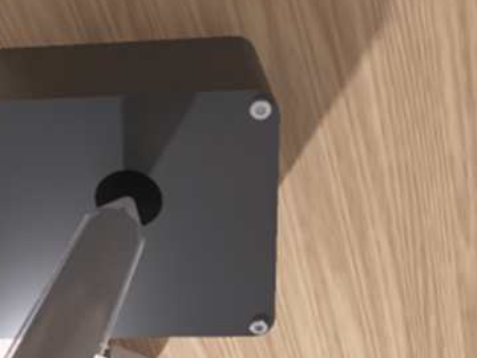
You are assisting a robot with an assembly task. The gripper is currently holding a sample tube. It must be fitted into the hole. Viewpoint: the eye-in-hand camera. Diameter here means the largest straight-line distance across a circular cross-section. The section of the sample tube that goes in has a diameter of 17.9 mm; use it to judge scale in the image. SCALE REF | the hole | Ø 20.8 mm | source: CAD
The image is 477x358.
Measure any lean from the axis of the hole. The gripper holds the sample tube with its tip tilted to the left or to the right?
The tip is tilted to the right.
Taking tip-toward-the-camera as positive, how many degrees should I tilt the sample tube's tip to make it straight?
-2 degrees
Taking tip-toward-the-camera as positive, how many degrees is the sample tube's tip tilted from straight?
2 degrees
